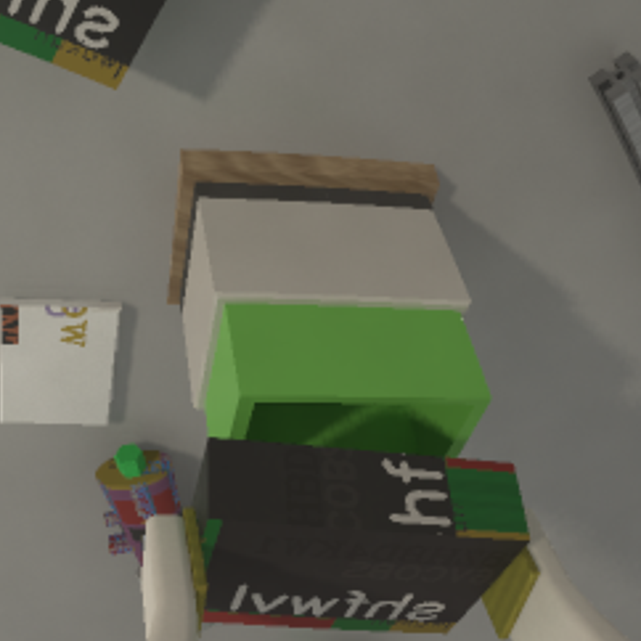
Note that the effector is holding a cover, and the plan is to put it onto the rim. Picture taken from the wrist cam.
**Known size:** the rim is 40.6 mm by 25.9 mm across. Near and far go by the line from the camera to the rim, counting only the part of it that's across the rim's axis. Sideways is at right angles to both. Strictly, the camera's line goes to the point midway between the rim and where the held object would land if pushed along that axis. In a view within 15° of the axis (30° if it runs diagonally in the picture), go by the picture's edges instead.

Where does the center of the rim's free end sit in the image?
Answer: [350, 447]
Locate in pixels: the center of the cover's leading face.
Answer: [339, 508]
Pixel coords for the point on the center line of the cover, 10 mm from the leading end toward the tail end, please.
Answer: [344, 564]
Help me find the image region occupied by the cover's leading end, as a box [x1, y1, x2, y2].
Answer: [179, 435, 513, 564]
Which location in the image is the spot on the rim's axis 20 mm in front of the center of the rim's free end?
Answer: [373, 559]
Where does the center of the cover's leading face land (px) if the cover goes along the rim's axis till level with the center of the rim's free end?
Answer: [330, 462]
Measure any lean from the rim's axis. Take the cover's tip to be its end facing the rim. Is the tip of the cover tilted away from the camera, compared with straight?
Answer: Yes
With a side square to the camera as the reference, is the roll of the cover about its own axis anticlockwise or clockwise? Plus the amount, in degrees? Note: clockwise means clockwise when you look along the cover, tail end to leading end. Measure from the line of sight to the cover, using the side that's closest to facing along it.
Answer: Clockwise, 19 deg
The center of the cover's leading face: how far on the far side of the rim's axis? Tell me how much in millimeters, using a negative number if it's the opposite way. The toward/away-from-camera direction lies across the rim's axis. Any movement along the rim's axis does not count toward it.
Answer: 3
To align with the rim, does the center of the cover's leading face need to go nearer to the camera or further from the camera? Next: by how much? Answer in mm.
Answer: Nearer, 3 mm
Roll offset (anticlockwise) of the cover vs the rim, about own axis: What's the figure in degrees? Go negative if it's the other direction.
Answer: -1
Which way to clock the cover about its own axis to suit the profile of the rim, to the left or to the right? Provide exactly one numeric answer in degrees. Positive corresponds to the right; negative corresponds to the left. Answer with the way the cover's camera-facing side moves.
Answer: -1
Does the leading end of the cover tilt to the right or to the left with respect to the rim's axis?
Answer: Right
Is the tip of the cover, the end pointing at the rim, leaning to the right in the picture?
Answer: Yes
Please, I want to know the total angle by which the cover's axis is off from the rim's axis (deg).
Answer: 5 deg
